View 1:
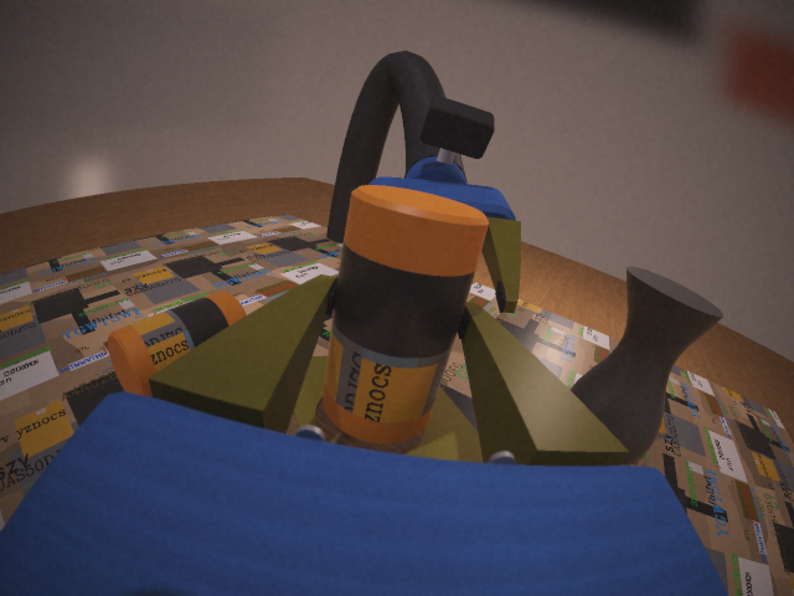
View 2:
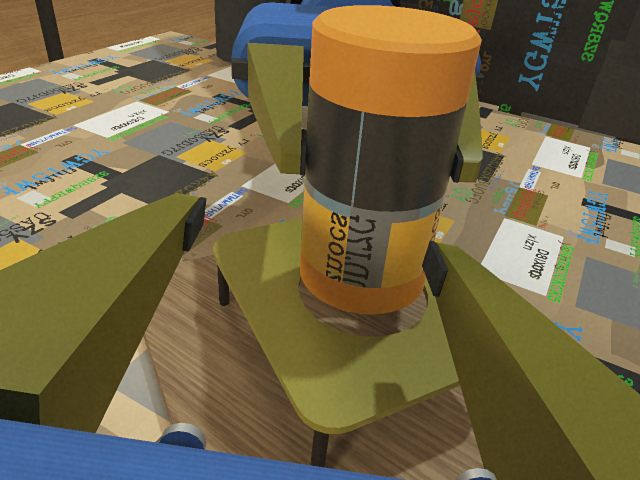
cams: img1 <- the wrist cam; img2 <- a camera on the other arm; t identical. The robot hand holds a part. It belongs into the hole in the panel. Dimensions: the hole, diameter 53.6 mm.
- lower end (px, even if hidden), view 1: [376, 407]
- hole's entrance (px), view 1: [370, 417]
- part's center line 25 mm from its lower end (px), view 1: [385, 364]
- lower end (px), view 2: [361, 274]
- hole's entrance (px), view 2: [363, 289]
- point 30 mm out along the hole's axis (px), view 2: [372, 229]
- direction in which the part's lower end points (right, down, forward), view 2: [-0.07, 0.82, 0.57]
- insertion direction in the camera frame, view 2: [-0.07, 0.82, 0.57]
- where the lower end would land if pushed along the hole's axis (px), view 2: [359, 288]
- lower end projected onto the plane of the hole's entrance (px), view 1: [373, 418]
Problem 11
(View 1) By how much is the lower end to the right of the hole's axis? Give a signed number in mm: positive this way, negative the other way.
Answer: +1.5
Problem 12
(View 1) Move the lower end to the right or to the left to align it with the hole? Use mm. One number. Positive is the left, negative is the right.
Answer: +1.5
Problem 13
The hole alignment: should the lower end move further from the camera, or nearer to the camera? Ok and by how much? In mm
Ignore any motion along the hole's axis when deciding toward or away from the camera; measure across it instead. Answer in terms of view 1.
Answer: 0.2 mm further
